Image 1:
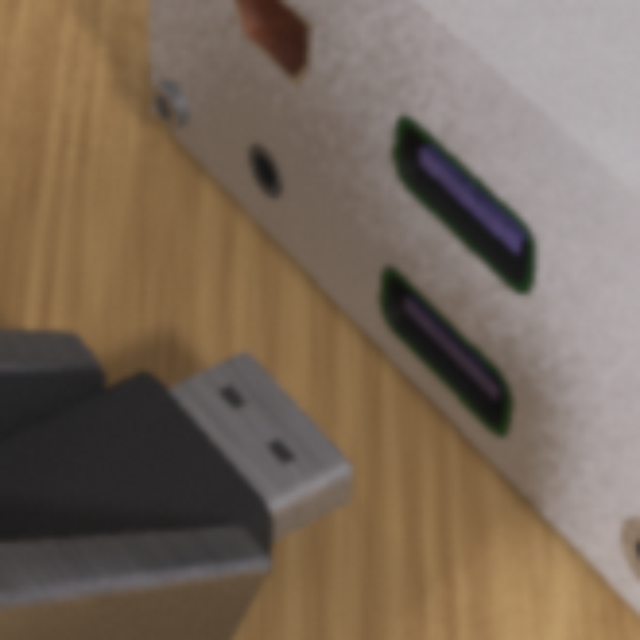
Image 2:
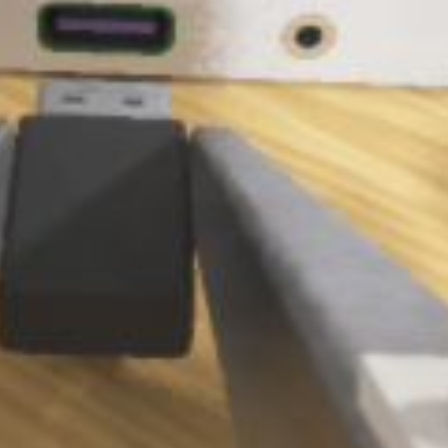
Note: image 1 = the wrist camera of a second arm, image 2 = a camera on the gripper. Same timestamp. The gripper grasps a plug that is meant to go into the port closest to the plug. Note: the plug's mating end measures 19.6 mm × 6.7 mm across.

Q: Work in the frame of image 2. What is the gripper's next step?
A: It's lined up and straight, so guide it straight in.
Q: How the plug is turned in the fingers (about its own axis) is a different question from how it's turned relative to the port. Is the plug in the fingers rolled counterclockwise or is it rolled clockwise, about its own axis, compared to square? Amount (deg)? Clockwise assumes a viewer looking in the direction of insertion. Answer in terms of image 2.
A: 0°
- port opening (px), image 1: (444, 350)
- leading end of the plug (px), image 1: (297, 425)
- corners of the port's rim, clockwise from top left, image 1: (388, 267), (509, 387), (501, 435), (383, 316)
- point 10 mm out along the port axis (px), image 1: (367, 389)
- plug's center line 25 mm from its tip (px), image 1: (88, 530)
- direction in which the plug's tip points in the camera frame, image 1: [0.83, -0.41, 0.38]
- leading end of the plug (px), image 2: (103, 98)
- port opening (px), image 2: (106, 28)
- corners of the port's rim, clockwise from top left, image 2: (43, 6), (170, 11), (167, 50), (43, 45)
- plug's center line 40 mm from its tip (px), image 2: (96, 293)
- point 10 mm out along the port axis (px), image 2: (104, 64)
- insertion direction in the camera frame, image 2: [0.02, -0.63, 0.77]
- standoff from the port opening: 19.0 mm
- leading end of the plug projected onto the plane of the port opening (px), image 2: (106, 28)
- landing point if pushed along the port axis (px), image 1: (444, 349)
